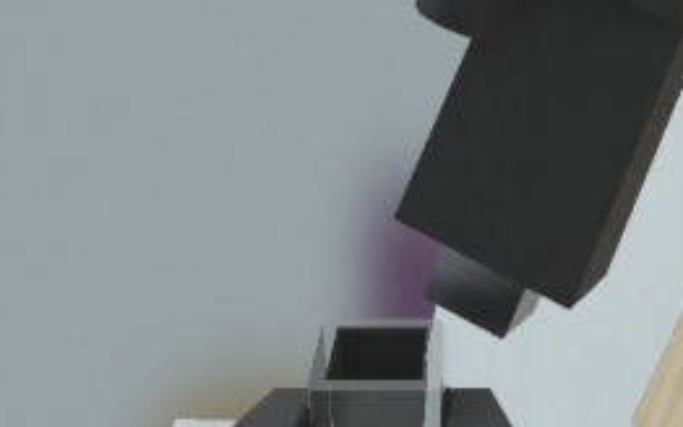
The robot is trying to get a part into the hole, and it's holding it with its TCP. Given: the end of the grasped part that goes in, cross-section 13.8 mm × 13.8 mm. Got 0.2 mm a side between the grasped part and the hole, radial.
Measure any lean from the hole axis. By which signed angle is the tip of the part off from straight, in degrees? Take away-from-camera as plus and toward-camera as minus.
-5°
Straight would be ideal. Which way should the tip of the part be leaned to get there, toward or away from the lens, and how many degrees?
Away from the lens, 5°
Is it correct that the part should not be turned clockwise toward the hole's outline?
Yes
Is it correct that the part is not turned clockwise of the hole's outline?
No
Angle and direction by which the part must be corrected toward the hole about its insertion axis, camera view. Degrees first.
24° counterclockwise
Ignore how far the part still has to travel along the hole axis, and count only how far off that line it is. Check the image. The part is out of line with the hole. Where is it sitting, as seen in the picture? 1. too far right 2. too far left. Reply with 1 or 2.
1
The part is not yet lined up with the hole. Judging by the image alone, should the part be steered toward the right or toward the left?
Toward the left
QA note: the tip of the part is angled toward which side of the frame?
Left
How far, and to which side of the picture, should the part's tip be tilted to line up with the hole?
21° to the right
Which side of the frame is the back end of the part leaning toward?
Right
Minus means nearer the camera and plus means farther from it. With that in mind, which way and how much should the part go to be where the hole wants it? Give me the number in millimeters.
+2 mm
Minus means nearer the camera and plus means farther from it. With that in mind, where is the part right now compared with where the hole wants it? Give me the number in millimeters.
-2 mm
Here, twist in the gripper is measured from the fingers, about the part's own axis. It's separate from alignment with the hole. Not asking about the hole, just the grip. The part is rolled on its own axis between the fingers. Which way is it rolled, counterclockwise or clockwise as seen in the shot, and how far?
Counterclockwise, 31°
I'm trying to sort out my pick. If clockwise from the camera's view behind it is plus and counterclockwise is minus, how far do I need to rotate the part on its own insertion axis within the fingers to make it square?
31°
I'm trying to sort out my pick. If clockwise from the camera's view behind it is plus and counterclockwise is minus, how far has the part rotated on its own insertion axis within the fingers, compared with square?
-31°
